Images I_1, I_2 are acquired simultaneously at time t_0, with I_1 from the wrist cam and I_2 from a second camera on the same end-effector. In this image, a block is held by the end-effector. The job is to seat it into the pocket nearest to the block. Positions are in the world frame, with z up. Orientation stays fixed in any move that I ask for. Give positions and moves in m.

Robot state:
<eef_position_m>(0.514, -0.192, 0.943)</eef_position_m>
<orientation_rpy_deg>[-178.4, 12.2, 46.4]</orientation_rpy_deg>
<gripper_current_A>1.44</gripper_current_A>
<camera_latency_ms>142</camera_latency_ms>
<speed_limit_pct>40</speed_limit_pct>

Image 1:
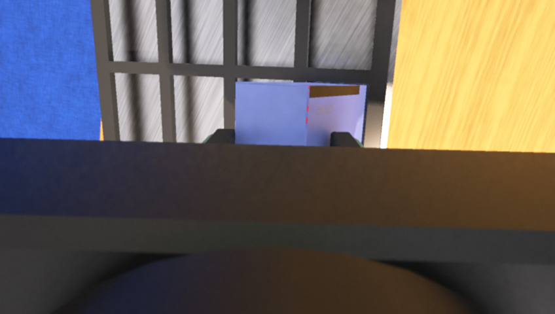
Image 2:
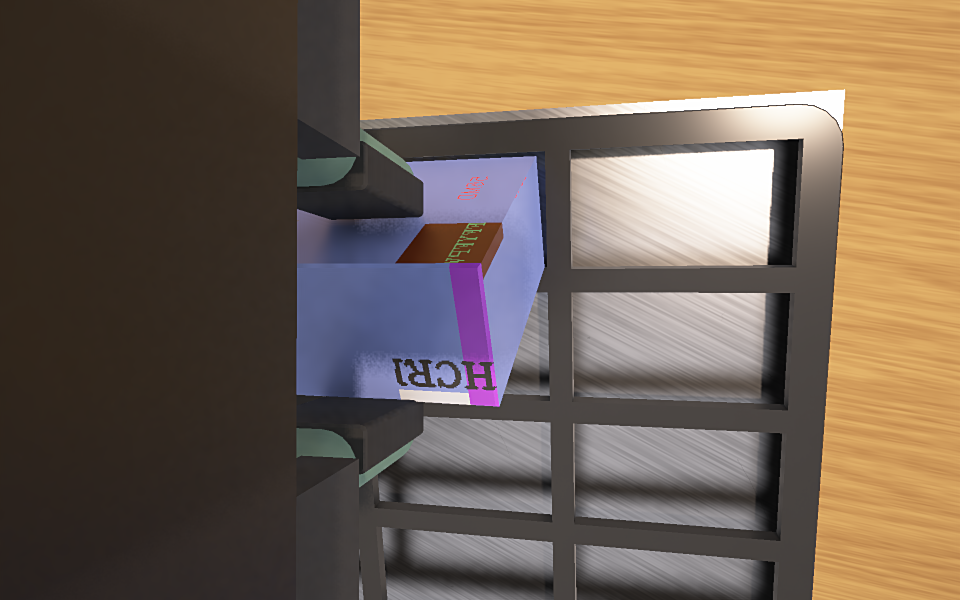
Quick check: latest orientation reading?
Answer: [-178.4, 12.2, 46.4]
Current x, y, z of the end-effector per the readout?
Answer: (0.514, -0.192, 0.943)
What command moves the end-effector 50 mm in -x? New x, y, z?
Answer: (0.464, -0.192, 0.943)
